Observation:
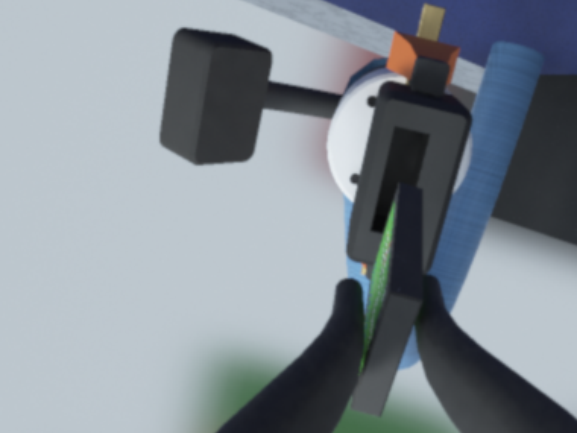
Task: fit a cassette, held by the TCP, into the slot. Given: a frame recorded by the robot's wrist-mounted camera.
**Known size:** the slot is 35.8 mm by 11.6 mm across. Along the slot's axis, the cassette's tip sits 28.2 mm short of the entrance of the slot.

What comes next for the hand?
Swing the cassette's rear end 4 degrees to the right and 6 degrees toward the top of the picture, pivoting on its tip. Twist it 3 degrees anticlockwise, as seen from its rear end. Shift the cassette 2 mm to the right and 8 mm toward the top of the picture. Then push it straight in.

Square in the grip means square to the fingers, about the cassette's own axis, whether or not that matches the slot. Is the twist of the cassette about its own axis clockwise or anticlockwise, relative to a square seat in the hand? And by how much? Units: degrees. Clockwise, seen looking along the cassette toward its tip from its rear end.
18 degrees clockwise

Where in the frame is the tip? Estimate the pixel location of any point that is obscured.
[395, 233]

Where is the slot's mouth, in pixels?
[399, 184]

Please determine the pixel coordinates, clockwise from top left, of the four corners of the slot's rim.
[395, 126], [430, 134], [403, 237], [370, 230]

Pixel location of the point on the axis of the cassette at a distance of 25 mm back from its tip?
[392, 270]

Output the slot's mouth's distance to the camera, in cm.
22.3 cm

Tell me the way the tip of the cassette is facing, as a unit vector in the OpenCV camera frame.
[0.07, -0.48, 0.87]

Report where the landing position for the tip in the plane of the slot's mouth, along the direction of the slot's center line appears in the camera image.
[393, 207]
